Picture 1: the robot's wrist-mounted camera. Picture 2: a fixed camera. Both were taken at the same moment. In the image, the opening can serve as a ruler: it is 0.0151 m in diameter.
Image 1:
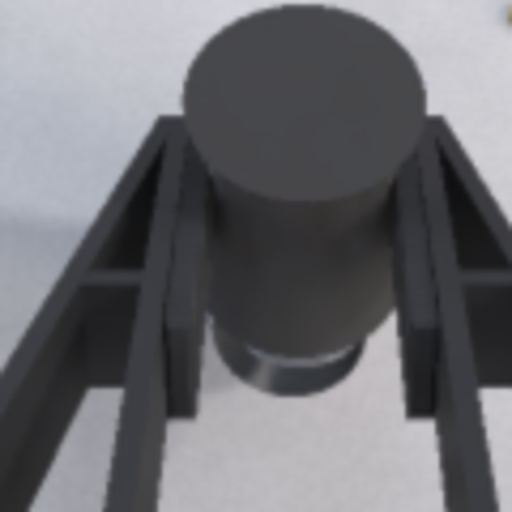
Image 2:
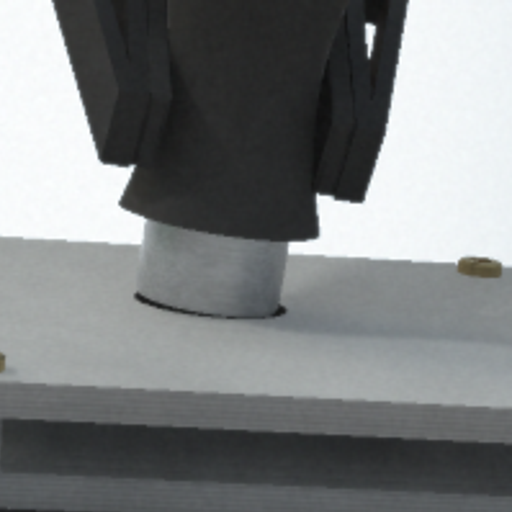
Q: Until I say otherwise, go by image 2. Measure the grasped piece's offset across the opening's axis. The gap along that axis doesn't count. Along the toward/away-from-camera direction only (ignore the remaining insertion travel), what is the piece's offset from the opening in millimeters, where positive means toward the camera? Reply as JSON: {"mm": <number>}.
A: {"mm": 2.2}
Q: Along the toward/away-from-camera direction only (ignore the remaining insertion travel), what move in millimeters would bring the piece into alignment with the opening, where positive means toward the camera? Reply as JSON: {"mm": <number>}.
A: {"mm": -2.2}
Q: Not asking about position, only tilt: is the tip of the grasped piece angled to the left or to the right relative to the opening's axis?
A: left
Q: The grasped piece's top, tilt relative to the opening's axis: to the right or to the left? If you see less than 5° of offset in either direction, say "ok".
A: ok
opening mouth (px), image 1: [289, 327]
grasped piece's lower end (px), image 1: [298, 306]
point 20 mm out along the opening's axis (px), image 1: [306, 219]
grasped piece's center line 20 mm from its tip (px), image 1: [301, 195]
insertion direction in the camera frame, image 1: [-0.08, 0.63, 0.77]
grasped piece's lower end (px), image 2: [206, 301]
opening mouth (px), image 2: [210, 303]
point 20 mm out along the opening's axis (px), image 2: [231, 97]
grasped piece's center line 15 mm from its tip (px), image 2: [230, 148]
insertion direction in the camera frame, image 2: [-0.10, 0.95, 0.31]
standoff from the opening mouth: 0.5 mm
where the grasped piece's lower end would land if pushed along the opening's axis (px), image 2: [205, 306]
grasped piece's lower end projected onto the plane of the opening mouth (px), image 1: [298, 309]
